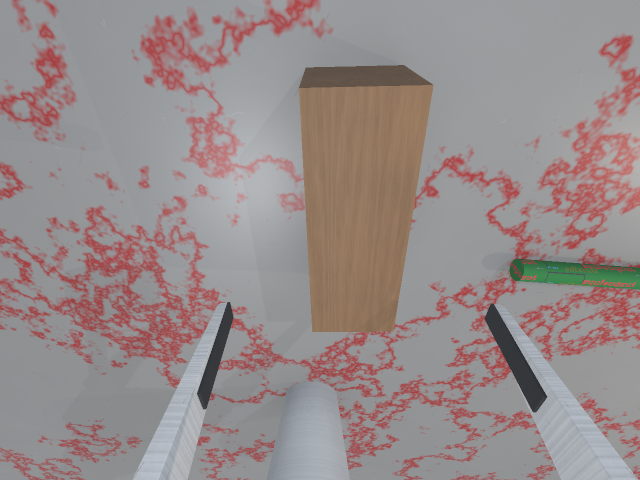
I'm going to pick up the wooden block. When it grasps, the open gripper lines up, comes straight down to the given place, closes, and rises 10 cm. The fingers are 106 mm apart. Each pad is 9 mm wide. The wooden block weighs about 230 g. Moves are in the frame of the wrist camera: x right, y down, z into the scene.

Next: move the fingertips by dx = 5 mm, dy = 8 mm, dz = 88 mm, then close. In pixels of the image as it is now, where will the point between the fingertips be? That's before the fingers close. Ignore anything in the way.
(350, 294)

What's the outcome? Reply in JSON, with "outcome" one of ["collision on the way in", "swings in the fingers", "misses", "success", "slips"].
{"outcome": "success"}

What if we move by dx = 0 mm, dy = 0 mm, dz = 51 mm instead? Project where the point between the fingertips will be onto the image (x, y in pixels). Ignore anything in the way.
(348, 290)

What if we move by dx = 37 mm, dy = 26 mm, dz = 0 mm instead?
(447, 372)

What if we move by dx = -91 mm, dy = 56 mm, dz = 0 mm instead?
(139, 445)

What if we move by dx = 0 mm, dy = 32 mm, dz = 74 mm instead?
(345, 335)

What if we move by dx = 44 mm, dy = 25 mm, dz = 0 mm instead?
(463, 369)

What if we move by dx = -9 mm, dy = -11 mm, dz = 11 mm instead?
(337, 280)
